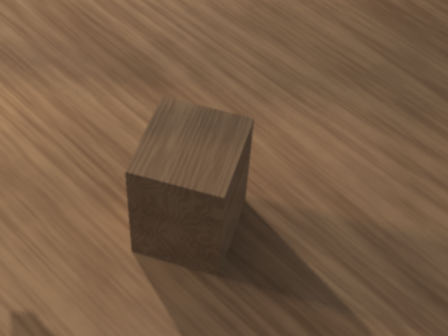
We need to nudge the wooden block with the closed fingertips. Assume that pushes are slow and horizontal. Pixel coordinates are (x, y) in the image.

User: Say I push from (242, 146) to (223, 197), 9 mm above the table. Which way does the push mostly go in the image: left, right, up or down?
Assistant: down

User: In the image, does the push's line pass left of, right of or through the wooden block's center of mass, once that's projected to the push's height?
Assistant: Right of it

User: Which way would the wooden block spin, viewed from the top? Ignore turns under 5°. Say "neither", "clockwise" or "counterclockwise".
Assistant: clockwise
